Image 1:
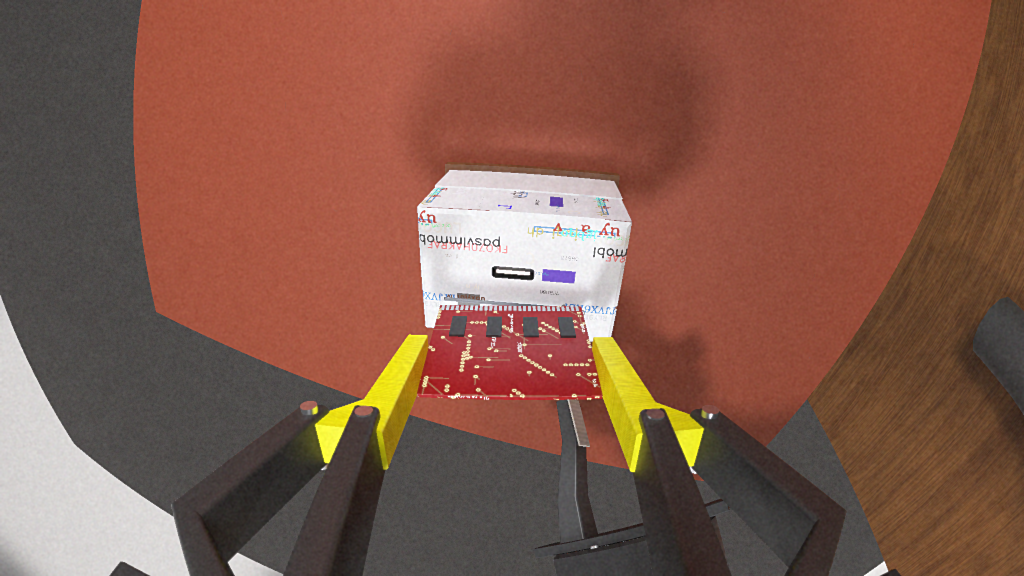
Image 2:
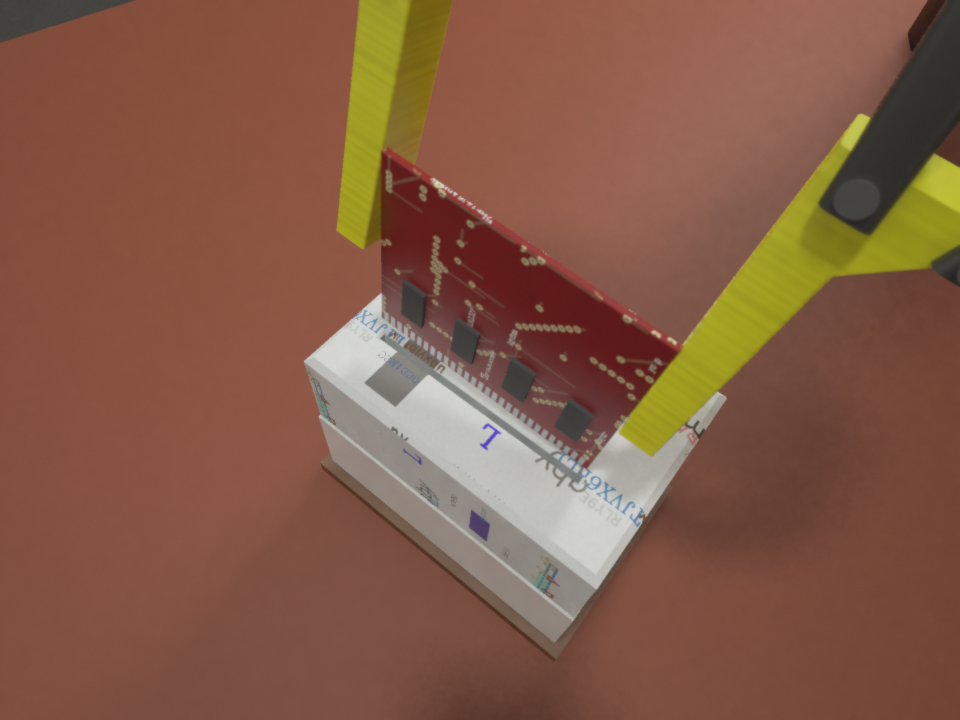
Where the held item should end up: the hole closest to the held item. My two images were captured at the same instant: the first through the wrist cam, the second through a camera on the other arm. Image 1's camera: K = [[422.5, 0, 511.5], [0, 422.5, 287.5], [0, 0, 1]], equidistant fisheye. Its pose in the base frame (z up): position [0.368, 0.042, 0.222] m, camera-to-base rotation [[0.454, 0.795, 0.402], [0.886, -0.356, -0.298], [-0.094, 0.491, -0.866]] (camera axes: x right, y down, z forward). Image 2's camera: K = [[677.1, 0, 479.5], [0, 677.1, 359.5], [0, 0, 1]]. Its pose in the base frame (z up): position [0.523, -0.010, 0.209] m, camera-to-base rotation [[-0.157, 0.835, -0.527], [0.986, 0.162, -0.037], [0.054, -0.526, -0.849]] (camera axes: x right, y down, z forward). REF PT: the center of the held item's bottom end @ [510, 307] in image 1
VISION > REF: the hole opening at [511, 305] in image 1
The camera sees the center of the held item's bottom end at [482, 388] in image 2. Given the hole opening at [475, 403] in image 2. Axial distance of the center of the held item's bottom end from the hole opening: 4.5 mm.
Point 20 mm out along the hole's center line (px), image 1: [506, 332]
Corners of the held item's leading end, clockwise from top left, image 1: [442, 304], [578, 306], [578, 309], [442, 307]
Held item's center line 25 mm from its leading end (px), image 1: [510, 343]
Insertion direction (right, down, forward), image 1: [0.09, -0.49, 0.87]
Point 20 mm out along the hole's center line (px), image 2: [480, 358]
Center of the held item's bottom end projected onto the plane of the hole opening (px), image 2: [481, 397]
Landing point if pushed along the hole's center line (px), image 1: [511, 301]
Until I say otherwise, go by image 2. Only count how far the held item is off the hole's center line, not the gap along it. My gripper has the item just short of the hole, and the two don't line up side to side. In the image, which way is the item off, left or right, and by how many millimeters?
Right, 1.0 mm
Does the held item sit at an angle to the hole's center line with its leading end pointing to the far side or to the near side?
Far side
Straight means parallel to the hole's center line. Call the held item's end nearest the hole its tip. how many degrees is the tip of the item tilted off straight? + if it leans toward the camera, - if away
-2.9°
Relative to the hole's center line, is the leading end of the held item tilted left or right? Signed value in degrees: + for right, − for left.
-4.4
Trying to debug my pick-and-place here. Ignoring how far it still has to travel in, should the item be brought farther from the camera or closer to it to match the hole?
Closer
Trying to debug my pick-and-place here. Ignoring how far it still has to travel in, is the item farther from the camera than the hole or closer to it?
Farther
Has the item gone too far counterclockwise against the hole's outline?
Yes
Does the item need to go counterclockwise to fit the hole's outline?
No
